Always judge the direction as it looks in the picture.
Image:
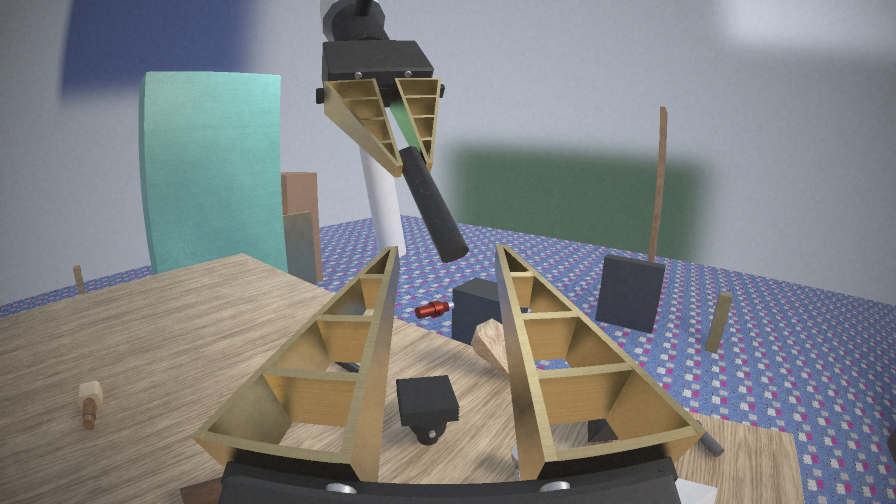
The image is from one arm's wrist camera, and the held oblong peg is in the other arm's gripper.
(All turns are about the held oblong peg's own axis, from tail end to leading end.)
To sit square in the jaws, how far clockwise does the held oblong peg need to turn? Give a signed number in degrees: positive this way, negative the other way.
20
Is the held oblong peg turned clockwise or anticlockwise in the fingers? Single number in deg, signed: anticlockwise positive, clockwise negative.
20
